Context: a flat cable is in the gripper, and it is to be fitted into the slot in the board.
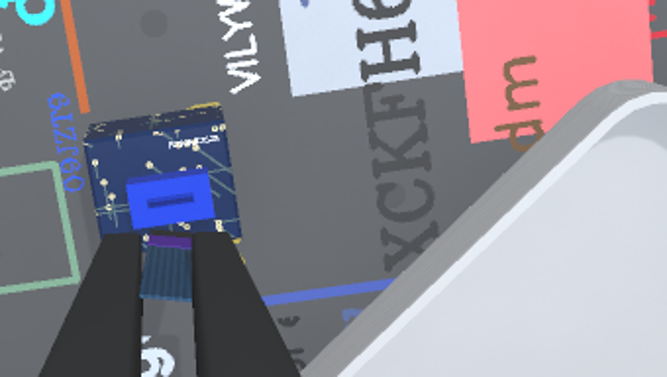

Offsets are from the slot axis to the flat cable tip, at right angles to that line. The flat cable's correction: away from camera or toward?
Toward the camera.
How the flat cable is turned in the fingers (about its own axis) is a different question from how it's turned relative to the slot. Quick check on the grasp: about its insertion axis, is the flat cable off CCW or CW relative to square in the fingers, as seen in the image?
CW
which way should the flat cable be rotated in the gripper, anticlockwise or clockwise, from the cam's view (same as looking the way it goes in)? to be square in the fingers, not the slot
anticlockwise
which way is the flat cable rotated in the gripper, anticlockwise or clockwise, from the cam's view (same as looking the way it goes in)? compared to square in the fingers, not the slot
clockwise
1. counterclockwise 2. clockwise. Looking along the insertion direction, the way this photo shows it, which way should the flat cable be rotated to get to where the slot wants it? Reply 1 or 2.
1
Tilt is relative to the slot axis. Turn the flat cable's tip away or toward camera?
toward
